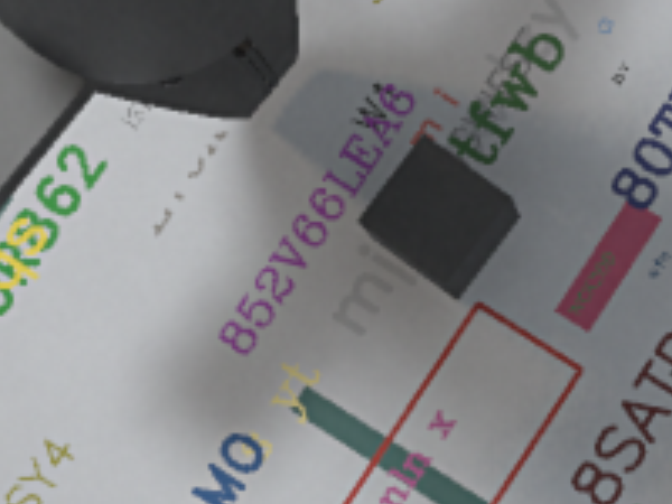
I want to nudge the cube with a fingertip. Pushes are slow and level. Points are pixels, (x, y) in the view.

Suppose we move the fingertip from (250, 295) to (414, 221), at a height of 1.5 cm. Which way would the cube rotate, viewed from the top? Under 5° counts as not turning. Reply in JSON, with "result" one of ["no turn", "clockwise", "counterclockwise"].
{"result": "clockwise"}
